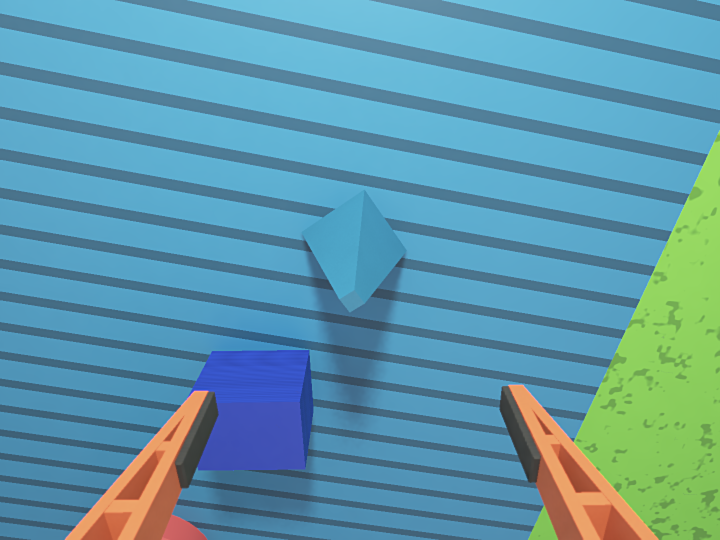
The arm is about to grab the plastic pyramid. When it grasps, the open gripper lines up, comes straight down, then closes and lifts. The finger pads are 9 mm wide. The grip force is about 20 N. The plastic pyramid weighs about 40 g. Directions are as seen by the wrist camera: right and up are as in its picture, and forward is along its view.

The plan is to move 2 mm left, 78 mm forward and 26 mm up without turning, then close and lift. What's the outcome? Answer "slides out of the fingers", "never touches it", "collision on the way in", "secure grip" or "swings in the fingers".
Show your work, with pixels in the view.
Open fingertips: (264, 300) and (446, 296)
Their height above the table: 38 mm
Way in: clear.
The fingers overlap it by 14 mm from their tips.
They meet a corner or a slope.
That's too steep for friction to hold.
Answer: slides out of the fingers

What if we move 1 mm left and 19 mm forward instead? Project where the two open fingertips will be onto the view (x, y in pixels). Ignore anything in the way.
(230, 386) and (479, 382)

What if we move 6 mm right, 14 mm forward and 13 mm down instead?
(247, 430) and (505, 426)
